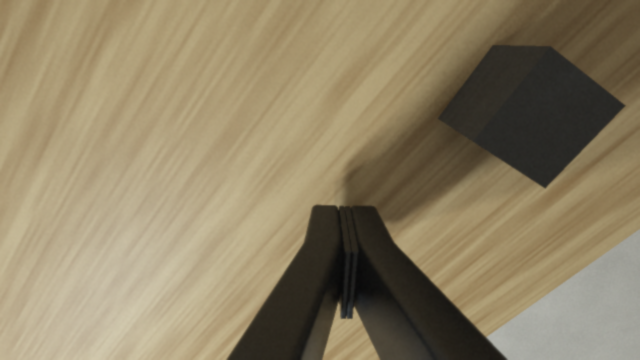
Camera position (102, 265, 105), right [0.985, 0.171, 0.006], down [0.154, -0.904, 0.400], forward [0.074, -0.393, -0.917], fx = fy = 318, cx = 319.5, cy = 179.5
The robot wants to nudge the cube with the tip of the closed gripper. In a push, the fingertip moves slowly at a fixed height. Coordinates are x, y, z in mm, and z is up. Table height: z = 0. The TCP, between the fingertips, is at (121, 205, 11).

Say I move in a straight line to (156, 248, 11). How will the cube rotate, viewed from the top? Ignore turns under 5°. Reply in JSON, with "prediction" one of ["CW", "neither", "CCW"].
{"prediction": "neither"}

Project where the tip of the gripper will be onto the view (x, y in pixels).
(482, 133)
